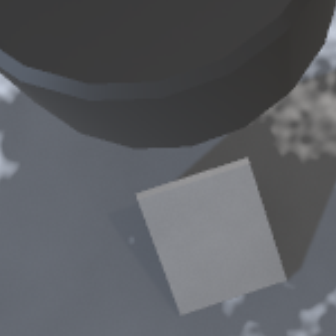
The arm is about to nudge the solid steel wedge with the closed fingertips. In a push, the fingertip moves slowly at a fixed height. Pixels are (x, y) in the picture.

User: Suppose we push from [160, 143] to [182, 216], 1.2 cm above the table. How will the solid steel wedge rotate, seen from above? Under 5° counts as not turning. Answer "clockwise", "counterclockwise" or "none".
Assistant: counterclockwise
